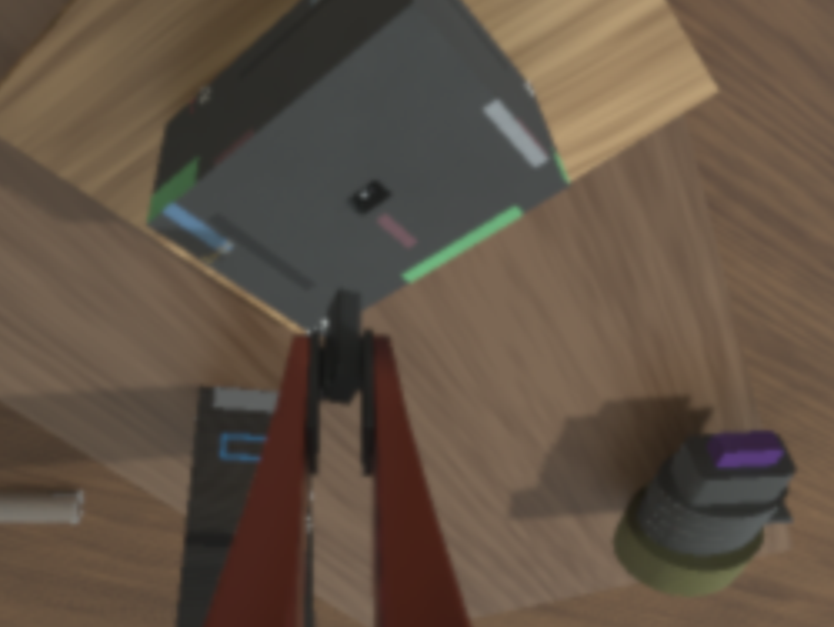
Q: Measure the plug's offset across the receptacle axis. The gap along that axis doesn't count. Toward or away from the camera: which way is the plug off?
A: Away from the camera

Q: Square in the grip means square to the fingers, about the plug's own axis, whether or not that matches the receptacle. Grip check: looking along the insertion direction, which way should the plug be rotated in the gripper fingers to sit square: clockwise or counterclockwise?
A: Counterclockwise

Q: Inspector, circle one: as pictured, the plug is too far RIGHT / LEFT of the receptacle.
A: Left

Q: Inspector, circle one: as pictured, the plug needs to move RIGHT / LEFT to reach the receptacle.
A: Right

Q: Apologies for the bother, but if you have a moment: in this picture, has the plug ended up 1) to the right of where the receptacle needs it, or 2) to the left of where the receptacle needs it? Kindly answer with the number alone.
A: 2

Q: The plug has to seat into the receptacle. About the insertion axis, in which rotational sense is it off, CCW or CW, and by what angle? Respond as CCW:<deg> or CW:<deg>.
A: CCW:31

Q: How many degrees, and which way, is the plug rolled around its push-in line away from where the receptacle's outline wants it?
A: 31° counterclockwise.

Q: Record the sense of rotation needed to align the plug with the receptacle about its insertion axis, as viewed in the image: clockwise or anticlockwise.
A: clockwise

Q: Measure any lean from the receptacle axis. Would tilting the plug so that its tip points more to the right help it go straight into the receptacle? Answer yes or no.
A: no

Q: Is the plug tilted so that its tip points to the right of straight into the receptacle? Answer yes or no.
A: yes

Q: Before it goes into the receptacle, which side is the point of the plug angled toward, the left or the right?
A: It's angled toward the right.
